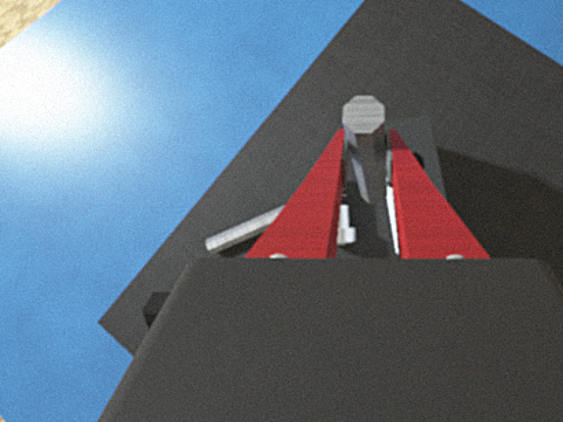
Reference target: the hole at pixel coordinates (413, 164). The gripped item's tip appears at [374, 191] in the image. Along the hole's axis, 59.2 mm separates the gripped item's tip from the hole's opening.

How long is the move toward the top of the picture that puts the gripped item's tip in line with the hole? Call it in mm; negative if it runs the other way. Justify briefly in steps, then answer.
Leading end at [374, 191], hole at [413, 164]
Gap along the axis ≈ 59.2 mm
Pushed straight in, it lands at [375, 198]
Its miss has a component of 33.9 px toward the bottom of the picture
Scale that way ≈ 1.35 px/mm
Offset = 33.9 / 1.35 = 25.1 mm
Answer: 25.1
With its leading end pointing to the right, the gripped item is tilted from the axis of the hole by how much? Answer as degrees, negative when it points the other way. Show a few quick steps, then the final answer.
Leading end at [374, 191]
50 mm back along its center line: [370, 160]
If it were straight, that would be at [373, 181]
The difference has a component of 3.4 px to the left
At about 2.11 px/mm, that's 3.4 / 2.11 = 1.6 mm
Its rear end leans asin(1.6 / 50) = 2° that way, so its leading end points to the right
Answer: 2
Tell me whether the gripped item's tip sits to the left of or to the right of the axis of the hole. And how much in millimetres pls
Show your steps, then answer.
Leading end at [374, 191], hole at [413, 164]
Gap along the axis ≈ 59.2 mm
Pushed straight in, it lands at [375, 198]
Its miss has a component of 38.7 px to the left
Scale that way ≈ 1.36 px/mm
Offset = 38.7 / 1.36 = 28.5 mm
Answer: Left, 28.5 mm
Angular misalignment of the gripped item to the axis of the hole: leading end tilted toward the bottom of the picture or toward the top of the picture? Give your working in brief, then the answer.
Leading end at [374, 191]
50 mm back along its center line: [370, 160]
If it were straight, that would be at [373, 181]
The difference has a component of 21.2 px toward the top of the picture
At about 2.1 px/mm, that's 21.2 / 2.1 = 10.1 mm
Its rear end leans asin(10.1 / 50) = 12° that way, so its leading end points toward the bottom of the picture
Answer: Down
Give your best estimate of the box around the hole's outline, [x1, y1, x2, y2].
[401, 152, 425, 176]
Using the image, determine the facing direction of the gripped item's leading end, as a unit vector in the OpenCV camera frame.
[0.07, 0.40, 0.91]
